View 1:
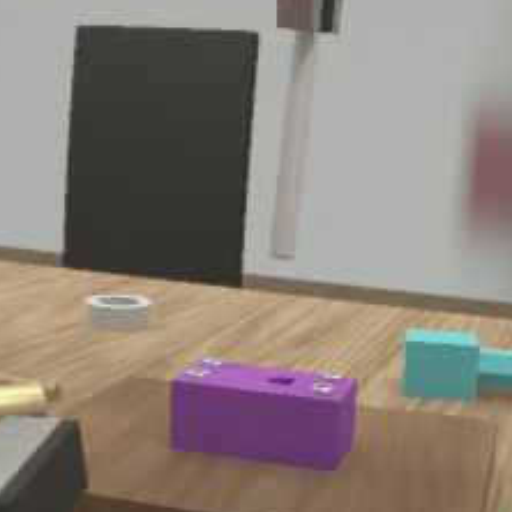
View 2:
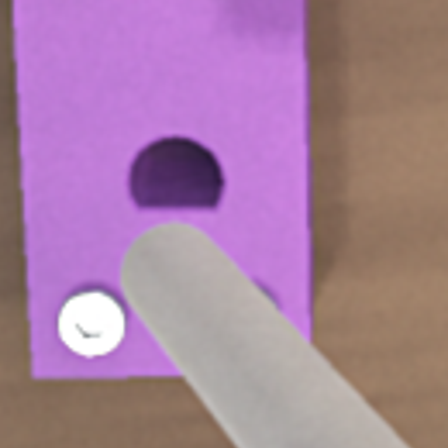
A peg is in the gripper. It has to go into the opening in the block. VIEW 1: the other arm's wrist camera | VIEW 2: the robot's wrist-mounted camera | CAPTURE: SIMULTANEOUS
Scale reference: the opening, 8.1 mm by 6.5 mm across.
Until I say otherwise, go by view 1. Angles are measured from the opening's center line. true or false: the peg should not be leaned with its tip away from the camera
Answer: false
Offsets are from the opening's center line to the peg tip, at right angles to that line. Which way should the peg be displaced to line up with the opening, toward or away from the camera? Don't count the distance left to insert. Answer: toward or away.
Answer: toward
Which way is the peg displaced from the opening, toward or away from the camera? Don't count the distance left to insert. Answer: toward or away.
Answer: away
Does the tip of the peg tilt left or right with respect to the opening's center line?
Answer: left
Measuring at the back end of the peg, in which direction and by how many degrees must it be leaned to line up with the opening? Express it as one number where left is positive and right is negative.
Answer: +2°
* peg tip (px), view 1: (283, 257)
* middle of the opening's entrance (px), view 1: (283, 380)
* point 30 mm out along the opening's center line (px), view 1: (290, 266)
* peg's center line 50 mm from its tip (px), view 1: (303, 72)
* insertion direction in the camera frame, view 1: [-0.09, 0.98, 0.16]
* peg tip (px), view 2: (171, 273)
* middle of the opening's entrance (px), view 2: (175, 183)
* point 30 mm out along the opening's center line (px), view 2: (148, 295)
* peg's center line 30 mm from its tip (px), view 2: (277, 397)
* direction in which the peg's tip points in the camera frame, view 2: [-0.34, -0.23, 0.91]
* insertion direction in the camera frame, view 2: [-0.05, -0.28, 0.96]
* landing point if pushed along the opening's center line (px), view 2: (197, 156)
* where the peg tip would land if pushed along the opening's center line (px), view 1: (276, 377)
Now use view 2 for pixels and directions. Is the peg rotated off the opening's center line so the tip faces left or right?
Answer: left
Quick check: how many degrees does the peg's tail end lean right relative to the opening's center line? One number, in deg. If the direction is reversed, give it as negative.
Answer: 16
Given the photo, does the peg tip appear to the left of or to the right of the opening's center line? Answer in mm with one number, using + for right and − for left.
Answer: 1.3
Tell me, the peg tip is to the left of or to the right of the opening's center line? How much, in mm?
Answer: right, 1.3 mm
